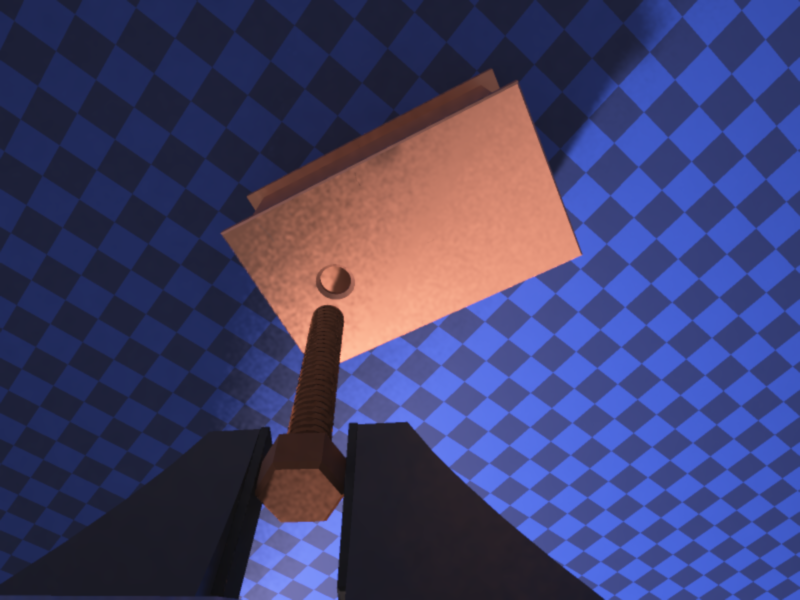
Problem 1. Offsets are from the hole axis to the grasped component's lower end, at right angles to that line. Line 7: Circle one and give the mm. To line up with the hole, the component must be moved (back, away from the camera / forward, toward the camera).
Back, away from the camera, 0.7 mm
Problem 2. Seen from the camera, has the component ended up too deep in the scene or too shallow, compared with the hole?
Too shallow
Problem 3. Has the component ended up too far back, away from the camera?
No
